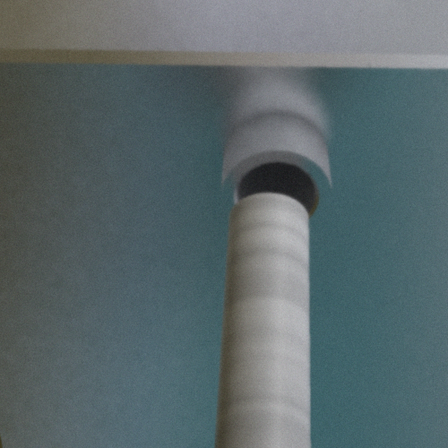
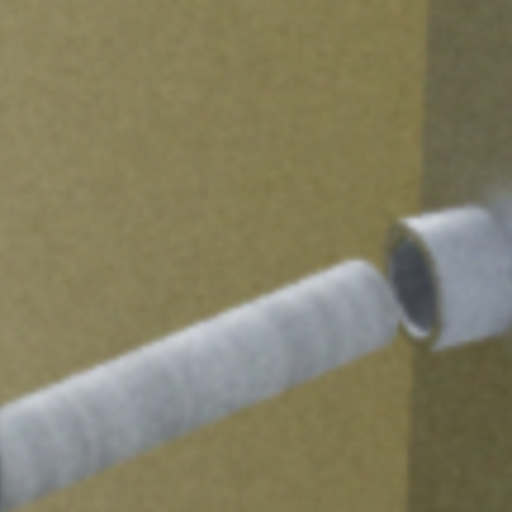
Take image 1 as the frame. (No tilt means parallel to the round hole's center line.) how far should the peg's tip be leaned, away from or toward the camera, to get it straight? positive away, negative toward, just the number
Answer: +13°

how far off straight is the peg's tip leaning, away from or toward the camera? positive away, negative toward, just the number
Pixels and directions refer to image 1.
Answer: -13°

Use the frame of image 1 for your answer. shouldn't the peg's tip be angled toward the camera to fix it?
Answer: no

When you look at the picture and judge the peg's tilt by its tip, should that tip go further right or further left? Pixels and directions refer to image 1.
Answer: The tip should go further left.

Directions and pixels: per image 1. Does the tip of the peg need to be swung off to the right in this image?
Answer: No.

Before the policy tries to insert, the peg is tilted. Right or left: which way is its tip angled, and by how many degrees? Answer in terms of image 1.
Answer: Right, 2 degrees

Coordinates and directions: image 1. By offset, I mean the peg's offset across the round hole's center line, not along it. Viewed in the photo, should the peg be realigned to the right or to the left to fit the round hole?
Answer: Right

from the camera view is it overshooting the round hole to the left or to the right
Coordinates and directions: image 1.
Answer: to the left
